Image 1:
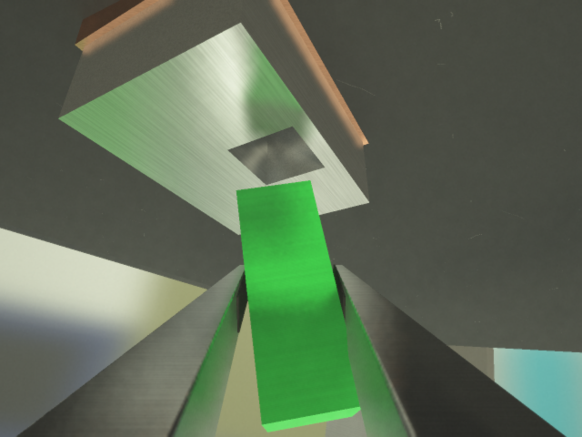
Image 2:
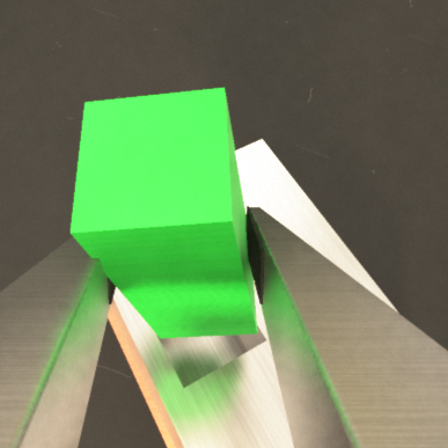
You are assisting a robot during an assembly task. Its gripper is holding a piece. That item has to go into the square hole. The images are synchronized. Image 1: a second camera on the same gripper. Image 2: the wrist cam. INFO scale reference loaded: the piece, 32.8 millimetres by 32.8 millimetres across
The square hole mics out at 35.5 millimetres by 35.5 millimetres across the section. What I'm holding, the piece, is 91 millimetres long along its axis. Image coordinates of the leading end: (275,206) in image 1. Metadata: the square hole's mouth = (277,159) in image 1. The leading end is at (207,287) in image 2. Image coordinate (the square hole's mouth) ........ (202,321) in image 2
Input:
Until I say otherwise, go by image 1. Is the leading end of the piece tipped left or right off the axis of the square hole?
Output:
Left
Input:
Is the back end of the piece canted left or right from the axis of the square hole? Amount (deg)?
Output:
9.1° right
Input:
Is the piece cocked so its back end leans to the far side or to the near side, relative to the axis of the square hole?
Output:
Near side
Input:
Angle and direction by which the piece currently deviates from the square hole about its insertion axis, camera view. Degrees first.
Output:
28.3° clockwise
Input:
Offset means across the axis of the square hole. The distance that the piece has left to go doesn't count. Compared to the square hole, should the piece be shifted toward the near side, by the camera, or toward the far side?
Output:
Toward the near side, 3.0 mm.
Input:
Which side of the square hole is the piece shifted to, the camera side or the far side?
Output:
The far side, 3.0 mm.
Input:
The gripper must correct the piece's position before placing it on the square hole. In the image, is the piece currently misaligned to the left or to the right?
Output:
To the left
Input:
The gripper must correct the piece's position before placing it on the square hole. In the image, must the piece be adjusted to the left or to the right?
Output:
To the right
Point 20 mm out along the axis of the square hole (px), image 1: (277,193)
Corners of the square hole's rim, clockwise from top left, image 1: (227,150), (292,126), (325,167), (266,185)
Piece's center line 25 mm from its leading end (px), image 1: (283,252)
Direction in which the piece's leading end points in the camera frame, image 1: [-0.16, -0.83, 0.53]
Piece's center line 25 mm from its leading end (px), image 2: (196,263)
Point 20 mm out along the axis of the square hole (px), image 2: (203,301)
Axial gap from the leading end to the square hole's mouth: 25.3 mm
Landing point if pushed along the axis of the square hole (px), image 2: (205,313)
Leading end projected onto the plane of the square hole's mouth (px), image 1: (276,162)
